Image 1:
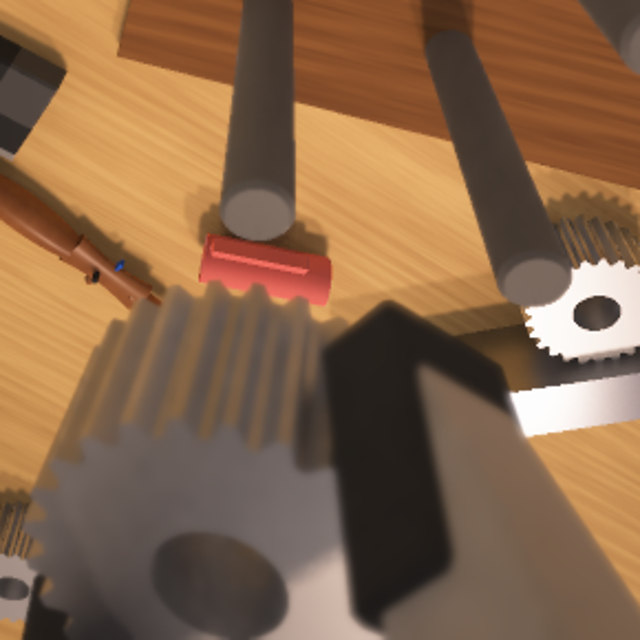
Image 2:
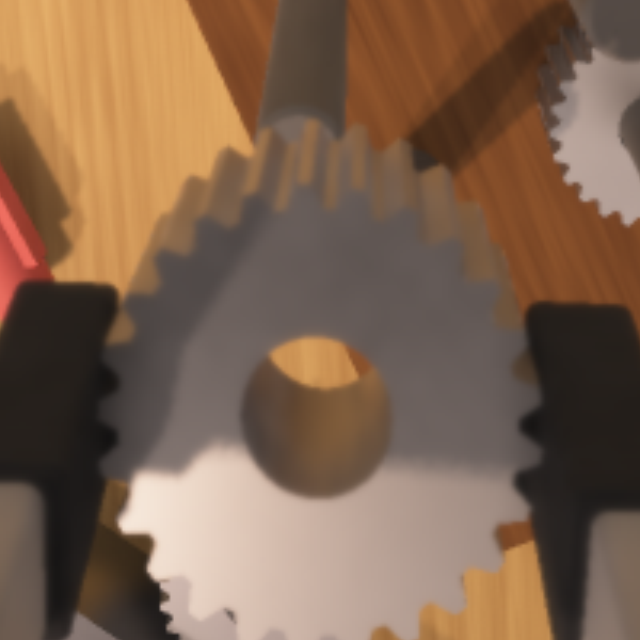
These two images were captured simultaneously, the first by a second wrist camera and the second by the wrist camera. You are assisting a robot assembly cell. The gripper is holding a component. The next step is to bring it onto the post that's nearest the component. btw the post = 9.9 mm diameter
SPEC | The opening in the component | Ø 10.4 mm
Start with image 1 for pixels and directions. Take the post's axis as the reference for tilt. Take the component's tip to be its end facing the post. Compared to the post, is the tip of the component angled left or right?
Right.
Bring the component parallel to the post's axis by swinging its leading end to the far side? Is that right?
No
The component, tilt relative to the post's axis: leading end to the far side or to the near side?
Far side
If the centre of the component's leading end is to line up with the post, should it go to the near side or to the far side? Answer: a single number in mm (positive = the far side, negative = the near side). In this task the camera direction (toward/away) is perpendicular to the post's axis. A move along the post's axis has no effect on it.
4.1
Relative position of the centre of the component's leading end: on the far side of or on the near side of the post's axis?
Near side
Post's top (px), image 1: [257, 215]
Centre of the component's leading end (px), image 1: [248, 424]
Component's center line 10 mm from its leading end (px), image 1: [223, 562]
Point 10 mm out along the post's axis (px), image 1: [253, 288]
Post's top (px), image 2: [299, 153]
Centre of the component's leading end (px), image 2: [323, 319]
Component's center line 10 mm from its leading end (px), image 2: [317, 403]
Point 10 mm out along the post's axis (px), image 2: [293, 214]
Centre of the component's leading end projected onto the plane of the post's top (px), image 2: [330, 132]
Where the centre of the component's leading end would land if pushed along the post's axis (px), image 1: [259, 189]
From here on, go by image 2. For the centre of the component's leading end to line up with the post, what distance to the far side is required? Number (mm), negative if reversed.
2.6
